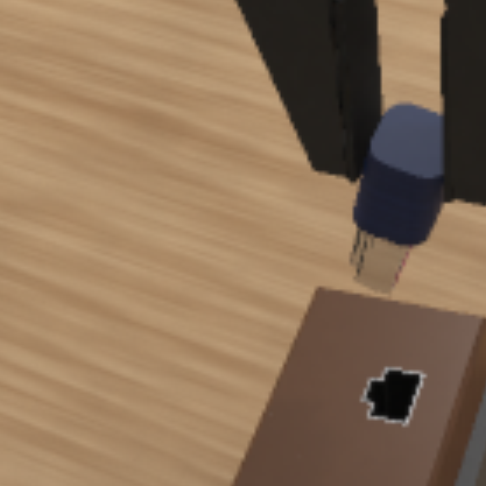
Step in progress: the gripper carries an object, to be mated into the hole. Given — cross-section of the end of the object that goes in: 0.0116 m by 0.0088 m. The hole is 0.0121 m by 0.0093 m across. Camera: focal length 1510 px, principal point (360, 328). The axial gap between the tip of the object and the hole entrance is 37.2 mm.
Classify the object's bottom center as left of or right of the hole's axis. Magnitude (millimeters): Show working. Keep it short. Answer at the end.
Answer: Bottom at (382, 267), hole at (396, 395)
Gap along the axis ≈ 37.2 mm
Pushed straight in, it lands at (391, 399)
Its miss has a component of 5.2 px left
Scale that way ≈ 5.13 px/mm
Offset = 5.2 / 5.13 = 1.0 mm
=> Left, 1.0 mm

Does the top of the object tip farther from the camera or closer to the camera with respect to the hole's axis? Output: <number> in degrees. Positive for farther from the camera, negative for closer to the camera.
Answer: -4

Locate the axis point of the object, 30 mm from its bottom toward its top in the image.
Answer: (414, 148)

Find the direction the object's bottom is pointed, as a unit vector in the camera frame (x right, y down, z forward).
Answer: [-0.16, 0.60, 0.78]

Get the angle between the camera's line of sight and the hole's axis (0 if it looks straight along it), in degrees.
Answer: 39 deg

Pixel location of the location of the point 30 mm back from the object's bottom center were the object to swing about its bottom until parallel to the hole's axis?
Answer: (374, 138)

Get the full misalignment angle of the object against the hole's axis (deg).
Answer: 13 deg
